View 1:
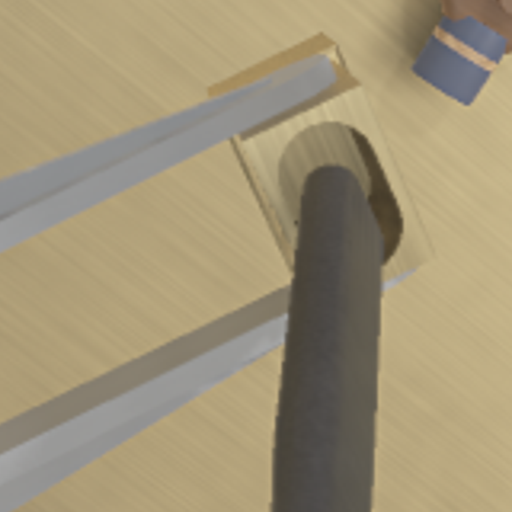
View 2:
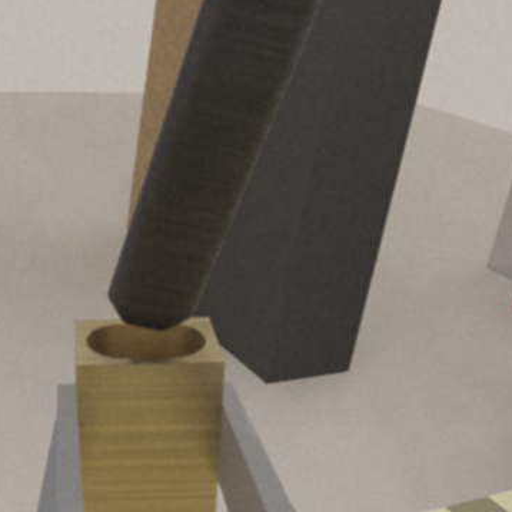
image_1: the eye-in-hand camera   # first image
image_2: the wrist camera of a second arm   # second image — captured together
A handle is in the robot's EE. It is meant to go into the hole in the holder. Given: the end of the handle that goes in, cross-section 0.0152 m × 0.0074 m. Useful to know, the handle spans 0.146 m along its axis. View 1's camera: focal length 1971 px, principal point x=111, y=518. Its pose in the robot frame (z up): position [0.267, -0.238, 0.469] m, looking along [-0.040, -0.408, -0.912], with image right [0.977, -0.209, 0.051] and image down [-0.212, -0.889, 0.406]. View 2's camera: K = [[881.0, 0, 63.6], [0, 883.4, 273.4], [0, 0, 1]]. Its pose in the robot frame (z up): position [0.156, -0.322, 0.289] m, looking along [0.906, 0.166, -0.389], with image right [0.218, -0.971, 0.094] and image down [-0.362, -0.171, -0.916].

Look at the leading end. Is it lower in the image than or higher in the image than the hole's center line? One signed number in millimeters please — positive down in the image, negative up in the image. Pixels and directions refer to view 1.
-0.4

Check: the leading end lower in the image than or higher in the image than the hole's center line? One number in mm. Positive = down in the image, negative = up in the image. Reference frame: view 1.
-0.4

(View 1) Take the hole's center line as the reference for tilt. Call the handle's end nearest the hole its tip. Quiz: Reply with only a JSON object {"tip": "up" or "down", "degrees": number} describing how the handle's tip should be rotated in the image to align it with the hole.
{"tip": "down", "degrees": 19}

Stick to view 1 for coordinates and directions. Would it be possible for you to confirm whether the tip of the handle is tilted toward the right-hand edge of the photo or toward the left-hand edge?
It is tilted toward the right-hand edge.

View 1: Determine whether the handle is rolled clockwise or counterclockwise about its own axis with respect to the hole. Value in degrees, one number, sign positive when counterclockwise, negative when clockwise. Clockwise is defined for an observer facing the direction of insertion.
-1
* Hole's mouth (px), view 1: x=340, y=200
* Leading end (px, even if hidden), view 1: x=344, y=202
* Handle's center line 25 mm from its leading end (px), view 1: x=336, y=301
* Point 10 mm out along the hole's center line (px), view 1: x=349, y=213
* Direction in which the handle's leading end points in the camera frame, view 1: [0.13, -0.60, 0.79]
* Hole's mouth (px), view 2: x=145, y=340
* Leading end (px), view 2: x=144, y=319
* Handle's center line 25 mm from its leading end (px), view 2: x=187, y=201
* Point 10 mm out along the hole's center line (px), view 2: x=146, y=287
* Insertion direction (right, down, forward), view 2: [0.02, 0.92, 0.39]
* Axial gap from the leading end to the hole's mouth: 3.9 mm
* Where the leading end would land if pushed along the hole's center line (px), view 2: x=143, y=339
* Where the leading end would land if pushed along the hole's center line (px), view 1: x=341, y=197
